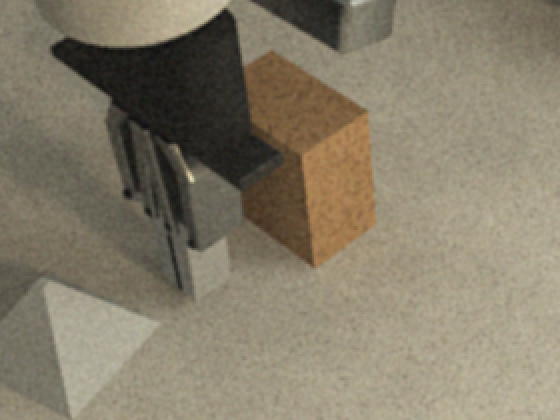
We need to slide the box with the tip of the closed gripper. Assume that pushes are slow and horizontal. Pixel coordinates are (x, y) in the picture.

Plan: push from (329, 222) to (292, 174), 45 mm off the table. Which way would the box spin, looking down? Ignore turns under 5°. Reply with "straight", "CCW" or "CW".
CW
